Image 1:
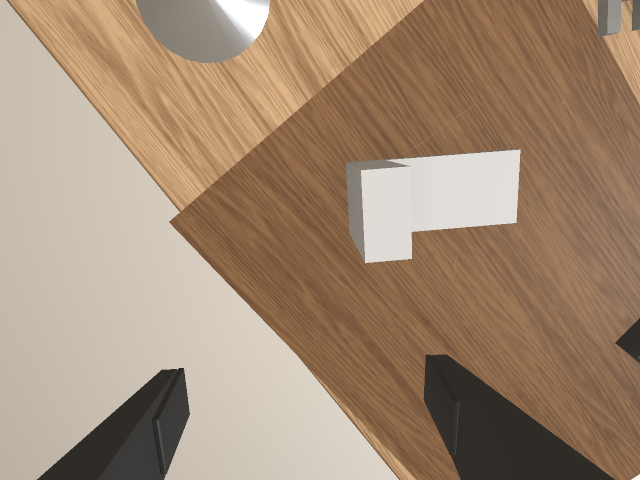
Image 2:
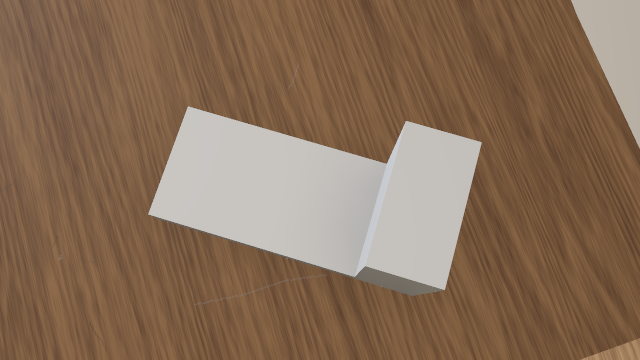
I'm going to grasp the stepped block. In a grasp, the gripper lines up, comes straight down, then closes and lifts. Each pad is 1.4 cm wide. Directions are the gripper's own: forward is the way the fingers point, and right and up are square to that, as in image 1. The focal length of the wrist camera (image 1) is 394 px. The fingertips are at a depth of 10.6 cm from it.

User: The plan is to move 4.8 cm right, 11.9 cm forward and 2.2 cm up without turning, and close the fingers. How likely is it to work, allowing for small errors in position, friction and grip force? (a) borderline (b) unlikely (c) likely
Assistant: a

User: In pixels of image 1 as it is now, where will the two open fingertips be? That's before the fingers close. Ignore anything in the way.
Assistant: (329, 217) and (443, 212)

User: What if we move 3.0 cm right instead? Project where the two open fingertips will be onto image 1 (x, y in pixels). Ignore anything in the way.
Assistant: (299, 384) and (530, 371)

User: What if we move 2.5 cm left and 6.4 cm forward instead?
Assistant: (169, 298) and (321, 291)
